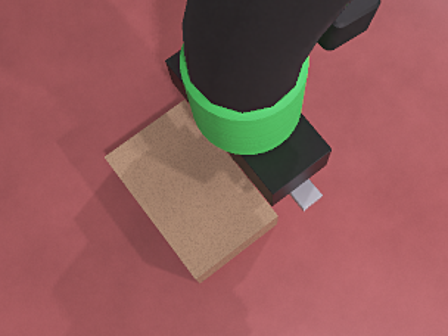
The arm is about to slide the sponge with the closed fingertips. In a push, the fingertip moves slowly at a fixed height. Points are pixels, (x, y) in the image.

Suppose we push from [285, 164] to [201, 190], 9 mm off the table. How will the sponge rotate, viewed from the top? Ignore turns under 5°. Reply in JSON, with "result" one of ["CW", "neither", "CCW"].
{"result": "neither"}
